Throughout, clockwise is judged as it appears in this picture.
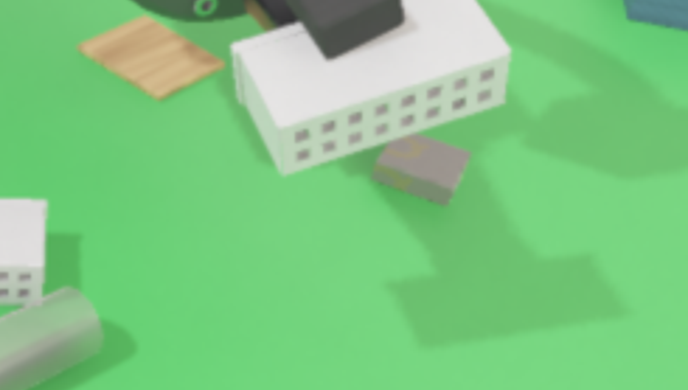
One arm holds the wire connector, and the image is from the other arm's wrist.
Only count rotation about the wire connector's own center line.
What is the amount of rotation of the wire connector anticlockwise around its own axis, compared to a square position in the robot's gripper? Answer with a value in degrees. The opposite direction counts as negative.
-9
